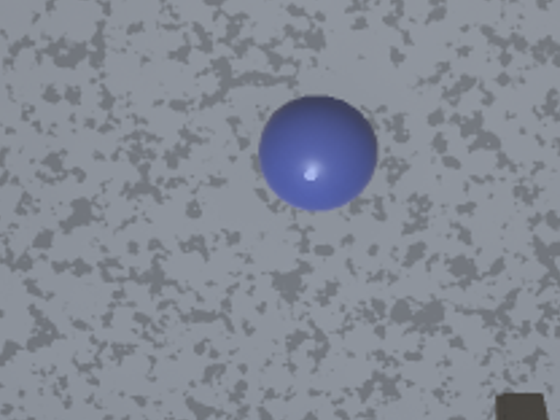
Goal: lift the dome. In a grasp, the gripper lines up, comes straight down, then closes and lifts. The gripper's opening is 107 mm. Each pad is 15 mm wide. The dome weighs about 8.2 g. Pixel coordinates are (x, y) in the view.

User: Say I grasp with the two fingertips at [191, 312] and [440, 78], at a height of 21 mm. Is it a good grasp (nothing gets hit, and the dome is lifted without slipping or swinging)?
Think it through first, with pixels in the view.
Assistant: Way in: clear.
Between the pads: nothing. They close 3 mm short of it.
Answer: No
